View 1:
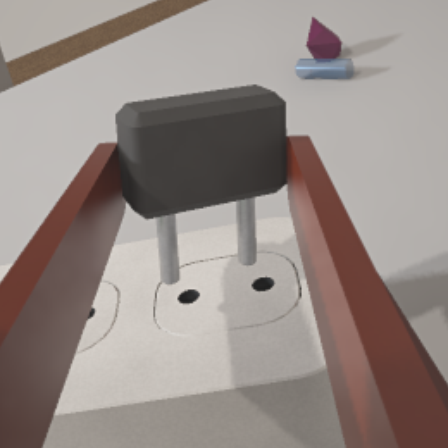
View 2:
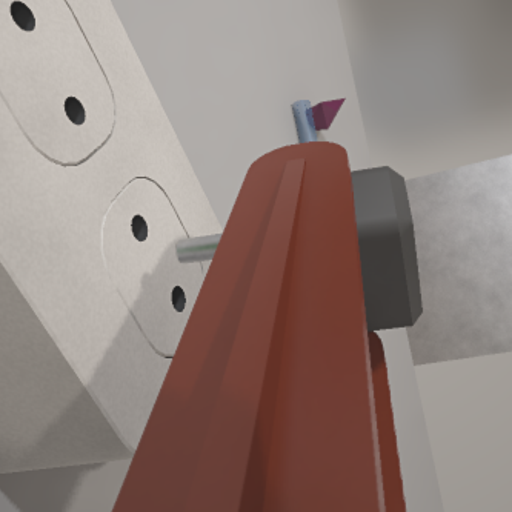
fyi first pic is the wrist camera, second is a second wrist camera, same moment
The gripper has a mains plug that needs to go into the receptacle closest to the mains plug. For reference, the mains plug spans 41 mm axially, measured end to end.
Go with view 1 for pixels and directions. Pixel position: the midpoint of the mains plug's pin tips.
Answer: [209, 271]
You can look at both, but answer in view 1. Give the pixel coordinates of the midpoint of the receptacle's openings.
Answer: [225, 290]
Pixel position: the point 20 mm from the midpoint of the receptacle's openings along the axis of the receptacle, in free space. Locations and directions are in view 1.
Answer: [209, 222]
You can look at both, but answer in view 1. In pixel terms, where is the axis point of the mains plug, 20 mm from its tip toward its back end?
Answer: [205, 189]
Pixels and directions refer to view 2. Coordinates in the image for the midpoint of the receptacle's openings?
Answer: [159, 264]
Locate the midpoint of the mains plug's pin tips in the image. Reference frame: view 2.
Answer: [197, 279]
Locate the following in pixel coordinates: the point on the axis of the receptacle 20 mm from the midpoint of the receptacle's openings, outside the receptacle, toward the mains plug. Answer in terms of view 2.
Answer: [243, 245]
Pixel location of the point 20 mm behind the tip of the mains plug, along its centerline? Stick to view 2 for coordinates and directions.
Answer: [300, 265]
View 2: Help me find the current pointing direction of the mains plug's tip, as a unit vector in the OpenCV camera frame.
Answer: [-0.98, 0.16, 0.13]
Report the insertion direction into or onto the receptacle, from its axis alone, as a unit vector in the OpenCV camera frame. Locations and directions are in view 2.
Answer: [-0.92, 0.26, 0.29]
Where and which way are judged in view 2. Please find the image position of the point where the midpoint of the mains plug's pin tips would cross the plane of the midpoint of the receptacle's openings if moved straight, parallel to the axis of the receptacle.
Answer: [136, 292]
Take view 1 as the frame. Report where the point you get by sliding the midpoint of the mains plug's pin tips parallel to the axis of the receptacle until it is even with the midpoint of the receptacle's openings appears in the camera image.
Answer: [221, 319]
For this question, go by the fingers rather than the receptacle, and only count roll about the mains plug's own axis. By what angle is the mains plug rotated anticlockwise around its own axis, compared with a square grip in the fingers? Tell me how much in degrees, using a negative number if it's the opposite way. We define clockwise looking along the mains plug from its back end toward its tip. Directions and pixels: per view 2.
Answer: 24
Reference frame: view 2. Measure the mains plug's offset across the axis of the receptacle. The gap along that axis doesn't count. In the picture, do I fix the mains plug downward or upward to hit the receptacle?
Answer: Fix it upward in the picture.
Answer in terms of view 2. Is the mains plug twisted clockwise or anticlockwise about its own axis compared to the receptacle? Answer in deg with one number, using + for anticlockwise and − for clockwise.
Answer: 23
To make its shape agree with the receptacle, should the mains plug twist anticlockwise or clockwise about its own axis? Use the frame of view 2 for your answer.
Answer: clockwise
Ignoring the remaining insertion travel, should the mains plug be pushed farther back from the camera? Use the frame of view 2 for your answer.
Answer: Yes.
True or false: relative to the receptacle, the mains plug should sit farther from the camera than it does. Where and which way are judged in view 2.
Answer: True
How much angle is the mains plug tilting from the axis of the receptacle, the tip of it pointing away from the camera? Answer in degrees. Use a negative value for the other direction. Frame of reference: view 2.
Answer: -10
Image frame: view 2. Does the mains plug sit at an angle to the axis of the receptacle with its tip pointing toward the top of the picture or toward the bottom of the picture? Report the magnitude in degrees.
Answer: 4° up
